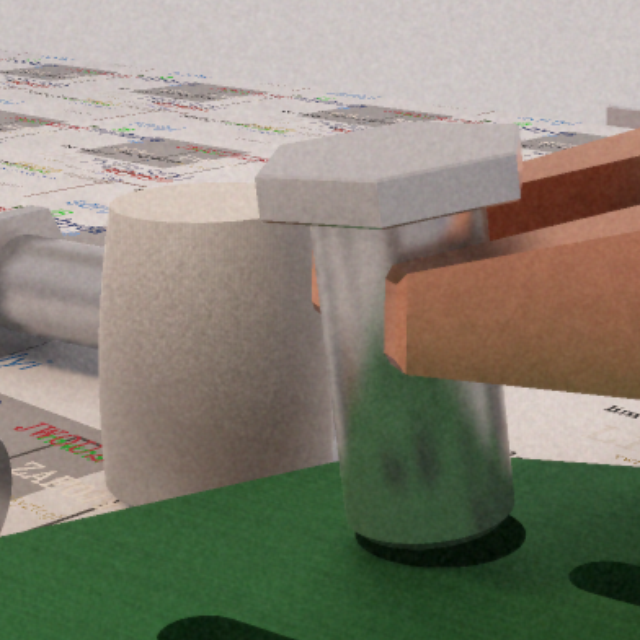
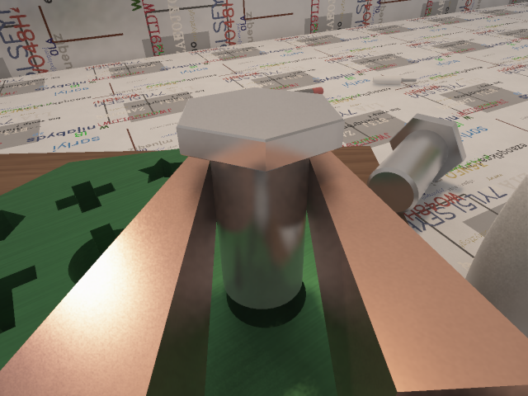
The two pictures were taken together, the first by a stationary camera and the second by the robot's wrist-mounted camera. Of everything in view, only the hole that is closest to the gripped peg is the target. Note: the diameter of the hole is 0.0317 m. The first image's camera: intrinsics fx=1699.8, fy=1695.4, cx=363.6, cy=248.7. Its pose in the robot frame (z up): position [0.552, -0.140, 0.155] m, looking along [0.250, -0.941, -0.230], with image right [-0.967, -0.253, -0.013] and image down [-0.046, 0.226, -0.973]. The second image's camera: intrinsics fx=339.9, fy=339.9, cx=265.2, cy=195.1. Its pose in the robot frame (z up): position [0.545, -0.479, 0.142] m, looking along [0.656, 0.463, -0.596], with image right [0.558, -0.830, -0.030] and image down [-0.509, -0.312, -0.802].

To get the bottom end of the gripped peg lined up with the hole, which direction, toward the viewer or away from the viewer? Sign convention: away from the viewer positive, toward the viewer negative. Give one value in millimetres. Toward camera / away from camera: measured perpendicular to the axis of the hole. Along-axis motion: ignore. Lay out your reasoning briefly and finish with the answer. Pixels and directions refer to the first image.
The first image: leading end at (431, 517), hole at (440, 532)
The second image: leading end at (262, 281), hole at (266, 291)
Let g be the gap along the axis, d the offset away from the first image's camera, and s the offset to the right in the first image
s ≈ -1.7 mm
In the first image it looks 2.7 mm out along the axis: 0.92 g + 0.39 d = 2.7
In the second image it looks -1.1 mm across the axis (right is positive): 0.92 d - 0.4 s = -1.1
Solving: g = 3.8 mm, d = -1.9 mm
Final answer: +1.9

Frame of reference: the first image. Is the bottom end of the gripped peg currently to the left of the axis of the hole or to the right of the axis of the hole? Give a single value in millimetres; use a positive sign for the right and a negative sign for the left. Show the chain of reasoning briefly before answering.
Leading end at (431, 517), hole at (440, 532)
Gap along the axis ≈ 3.8 mm
Pushed straight in, it lands at (431, 536)
Its miss has a component of 9.0 px to the left
Scale that way ≈ 5.42 px/mm
Offset = 9.0 / 5.42 = 1.7 mm
Final answer: -1.7

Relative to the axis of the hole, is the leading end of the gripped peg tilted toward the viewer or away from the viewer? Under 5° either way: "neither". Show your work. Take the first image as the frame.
If it were straight, the gripped peg would be seen about 68° from end-on
It's seen about 67° from end-on
Its top leans 68 - 67 = 1° toward the viewer, so its leading end points away from the viewer
Final answer: neither
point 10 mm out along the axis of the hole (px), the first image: (440, 482)
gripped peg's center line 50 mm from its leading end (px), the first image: (402, 256)
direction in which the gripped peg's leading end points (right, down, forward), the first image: [0.11, 0.96, 0.24]
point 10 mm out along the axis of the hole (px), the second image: (265, 275)
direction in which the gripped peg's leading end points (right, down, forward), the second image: [0.01, 0.86, 0.52]
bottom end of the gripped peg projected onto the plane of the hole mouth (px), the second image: (263, 287)

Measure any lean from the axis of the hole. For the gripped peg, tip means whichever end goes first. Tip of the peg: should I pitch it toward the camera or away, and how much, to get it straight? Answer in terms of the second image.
Away, 6°

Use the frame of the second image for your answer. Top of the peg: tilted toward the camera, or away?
Away
